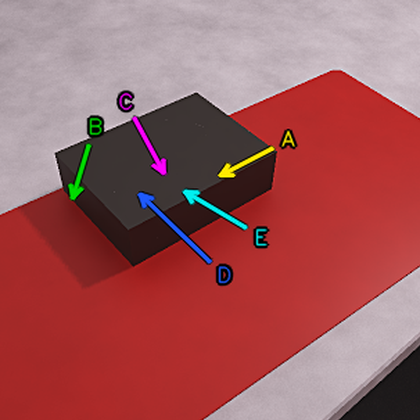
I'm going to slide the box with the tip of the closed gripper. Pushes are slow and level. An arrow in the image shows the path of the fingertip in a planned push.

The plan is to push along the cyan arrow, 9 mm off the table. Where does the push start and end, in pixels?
From [245, 227] to [185, 191]

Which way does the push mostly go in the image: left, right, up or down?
left

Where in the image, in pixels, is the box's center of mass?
[167, 171]

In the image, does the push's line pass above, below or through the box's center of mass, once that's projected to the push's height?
Through it

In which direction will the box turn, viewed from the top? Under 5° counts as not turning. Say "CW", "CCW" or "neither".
neither
